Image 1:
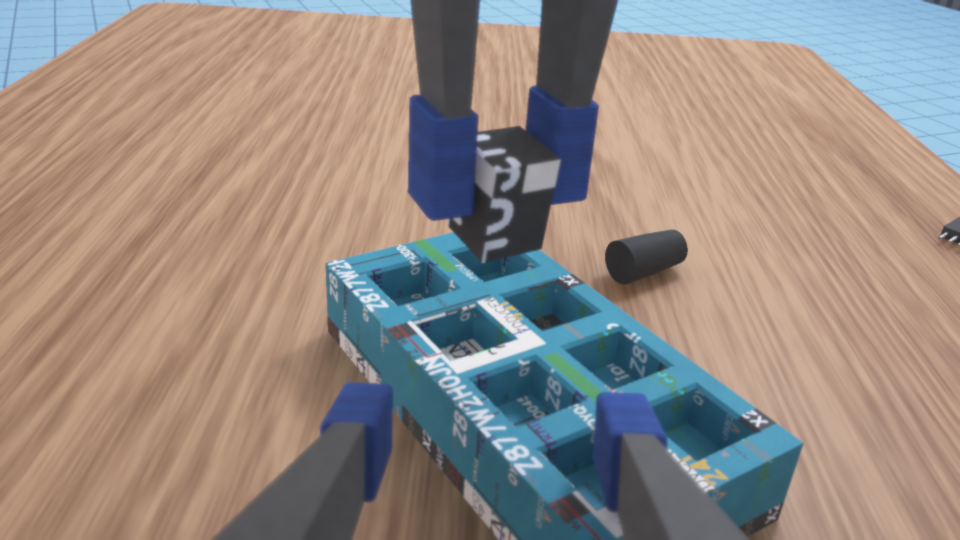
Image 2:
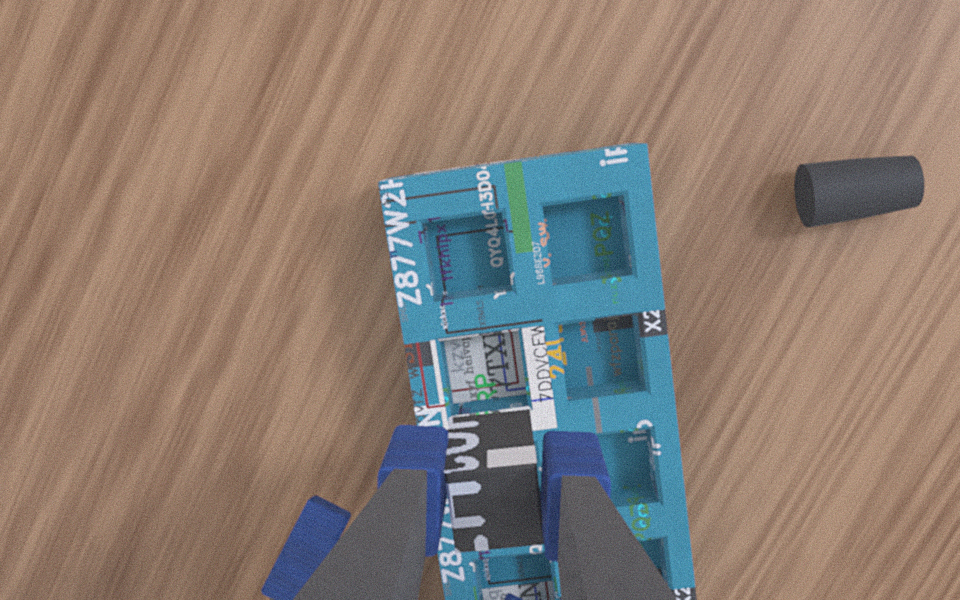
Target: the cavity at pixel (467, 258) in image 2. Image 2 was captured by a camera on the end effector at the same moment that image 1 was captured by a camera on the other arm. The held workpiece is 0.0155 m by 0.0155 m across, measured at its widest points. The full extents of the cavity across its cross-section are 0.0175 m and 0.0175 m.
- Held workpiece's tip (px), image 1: x=493, y=238
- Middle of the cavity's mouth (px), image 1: x=412, y=280
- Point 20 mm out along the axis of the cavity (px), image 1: x=413, y=213
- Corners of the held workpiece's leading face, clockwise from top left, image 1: x=449, y=227, x=503, y=216, x=538, y=250, x=482, y=263
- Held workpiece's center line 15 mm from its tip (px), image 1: x=503, y=180
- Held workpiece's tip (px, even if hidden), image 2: x=493, y=448
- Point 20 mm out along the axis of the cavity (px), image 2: x=462, y=271
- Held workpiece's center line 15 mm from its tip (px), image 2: x=494, y=486
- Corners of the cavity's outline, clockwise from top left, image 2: x=421, y=223, x=501, y=212, x=512, y=292, x=433, y=302
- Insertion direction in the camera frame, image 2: [0.03, -0.18, 0.98]
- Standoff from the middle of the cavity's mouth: 28.3 mm
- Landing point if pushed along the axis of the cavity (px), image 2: x=495, y=405
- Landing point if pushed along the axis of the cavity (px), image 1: x=485, y=343
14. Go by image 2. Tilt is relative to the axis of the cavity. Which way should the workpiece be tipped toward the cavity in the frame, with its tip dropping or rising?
dropping
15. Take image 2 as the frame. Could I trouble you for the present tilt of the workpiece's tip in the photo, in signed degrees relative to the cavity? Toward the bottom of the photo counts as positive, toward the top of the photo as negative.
-6°
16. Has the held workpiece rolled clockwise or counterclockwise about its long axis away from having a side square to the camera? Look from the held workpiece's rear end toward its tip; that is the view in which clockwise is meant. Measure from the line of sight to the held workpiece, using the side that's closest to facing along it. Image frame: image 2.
Counterclockwise
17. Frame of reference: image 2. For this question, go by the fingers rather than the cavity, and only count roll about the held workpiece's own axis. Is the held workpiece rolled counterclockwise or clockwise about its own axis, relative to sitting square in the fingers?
Counterclockwise
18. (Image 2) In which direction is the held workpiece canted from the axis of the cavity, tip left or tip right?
Left
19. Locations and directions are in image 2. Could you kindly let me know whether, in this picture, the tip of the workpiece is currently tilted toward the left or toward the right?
The tip is tilted toward the left.
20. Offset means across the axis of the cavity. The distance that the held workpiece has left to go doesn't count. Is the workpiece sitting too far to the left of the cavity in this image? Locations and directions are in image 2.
No
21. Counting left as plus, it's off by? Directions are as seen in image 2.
-6.2 mm
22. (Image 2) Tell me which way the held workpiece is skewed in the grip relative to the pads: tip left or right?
Left
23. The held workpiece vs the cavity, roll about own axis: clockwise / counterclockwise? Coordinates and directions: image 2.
Clockwise
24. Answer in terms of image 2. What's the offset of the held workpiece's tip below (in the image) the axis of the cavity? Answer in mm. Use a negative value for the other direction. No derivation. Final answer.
33.2
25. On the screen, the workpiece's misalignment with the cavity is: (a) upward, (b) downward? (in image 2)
(b) downward
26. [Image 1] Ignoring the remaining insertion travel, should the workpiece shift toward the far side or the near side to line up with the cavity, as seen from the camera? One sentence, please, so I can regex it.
It should shift toward the far side.
